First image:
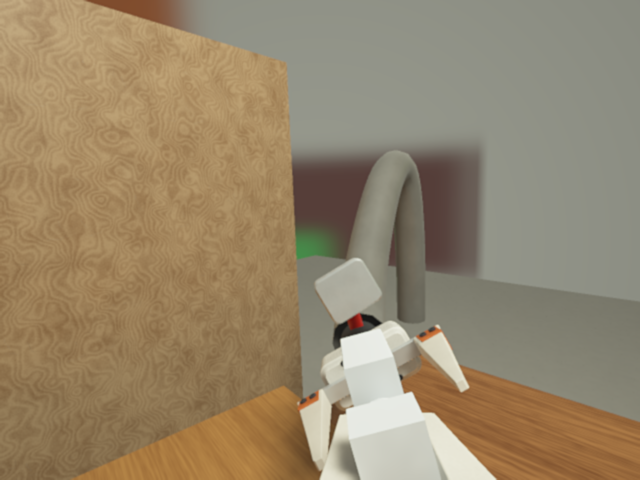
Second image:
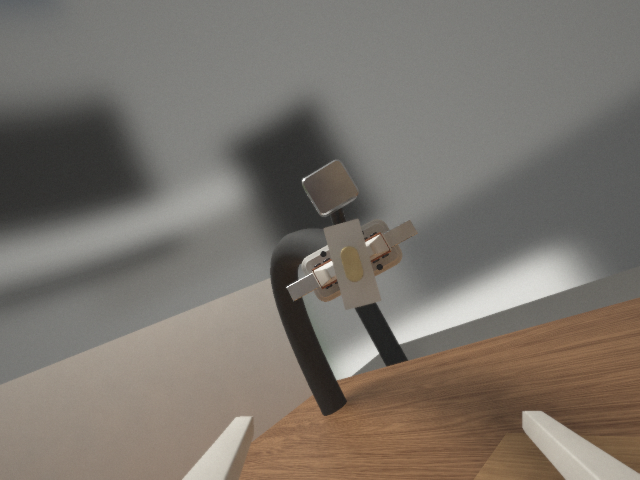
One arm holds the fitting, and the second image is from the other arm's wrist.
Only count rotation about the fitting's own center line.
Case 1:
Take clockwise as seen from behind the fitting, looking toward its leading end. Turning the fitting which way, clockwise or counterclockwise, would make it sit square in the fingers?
Clockwise
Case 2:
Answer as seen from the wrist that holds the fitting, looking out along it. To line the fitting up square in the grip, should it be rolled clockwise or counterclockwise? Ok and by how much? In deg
Clockwise, 14°
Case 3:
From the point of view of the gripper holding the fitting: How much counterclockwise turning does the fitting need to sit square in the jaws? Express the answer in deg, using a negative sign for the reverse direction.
-14
